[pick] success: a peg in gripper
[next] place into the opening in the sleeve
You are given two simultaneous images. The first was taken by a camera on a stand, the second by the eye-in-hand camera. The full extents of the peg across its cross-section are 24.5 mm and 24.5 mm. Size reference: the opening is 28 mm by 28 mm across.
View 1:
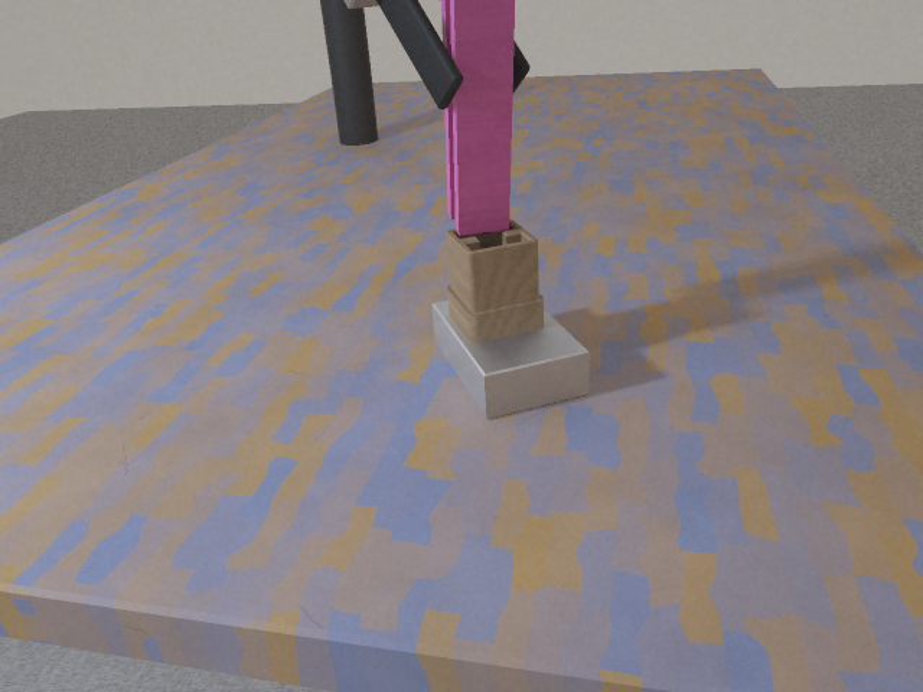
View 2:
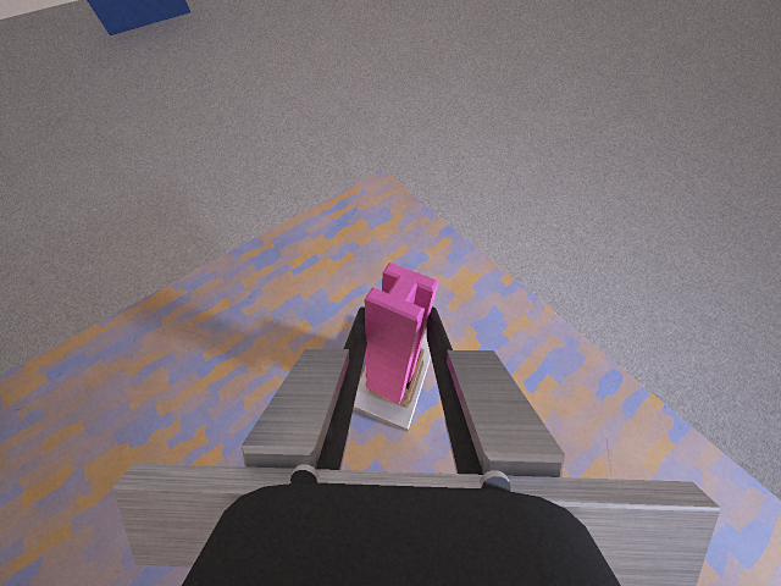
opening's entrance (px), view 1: (490, 235)
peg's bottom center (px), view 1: (477, 222)
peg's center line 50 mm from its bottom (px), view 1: (477, 121)
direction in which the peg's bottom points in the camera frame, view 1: [0.02, 0.80, 0.60]
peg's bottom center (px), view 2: (390, 381)
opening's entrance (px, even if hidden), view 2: (395, 362)
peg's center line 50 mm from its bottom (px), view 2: (395, 347)
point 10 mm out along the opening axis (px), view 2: (395, 358)
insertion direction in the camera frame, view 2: [0.04, 0.51, 0.86]
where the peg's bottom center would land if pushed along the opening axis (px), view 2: (390, 381)
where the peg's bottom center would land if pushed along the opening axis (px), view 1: (478, 226)

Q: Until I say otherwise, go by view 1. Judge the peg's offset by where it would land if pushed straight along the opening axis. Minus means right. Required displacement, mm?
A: -5.9 mm

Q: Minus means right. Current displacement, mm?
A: 5.9 mm

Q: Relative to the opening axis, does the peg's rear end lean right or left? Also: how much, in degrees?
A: right, 3°

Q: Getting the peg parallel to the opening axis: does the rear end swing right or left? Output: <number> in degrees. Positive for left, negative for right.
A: 3

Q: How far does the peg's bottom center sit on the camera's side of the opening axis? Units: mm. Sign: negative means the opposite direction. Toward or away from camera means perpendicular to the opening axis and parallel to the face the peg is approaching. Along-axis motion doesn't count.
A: -12.8

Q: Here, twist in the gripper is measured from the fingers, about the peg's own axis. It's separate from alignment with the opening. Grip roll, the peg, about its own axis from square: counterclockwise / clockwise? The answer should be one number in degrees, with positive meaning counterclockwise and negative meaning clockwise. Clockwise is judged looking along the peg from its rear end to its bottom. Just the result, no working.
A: -25

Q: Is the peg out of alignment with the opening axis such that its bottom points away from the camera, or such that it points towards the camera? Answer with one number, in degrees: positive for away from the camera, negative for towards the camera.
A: 8

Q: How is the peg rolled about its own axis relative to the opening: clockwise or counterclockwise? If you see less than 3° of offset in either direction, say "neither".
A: clockwise

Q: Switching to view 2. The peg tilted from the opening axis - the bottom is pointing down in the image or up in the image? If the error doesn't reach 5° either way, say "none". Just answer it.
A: down

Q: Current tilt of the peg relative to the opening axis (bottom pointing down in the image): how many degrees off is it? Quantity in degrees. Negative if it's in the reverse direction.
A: 8
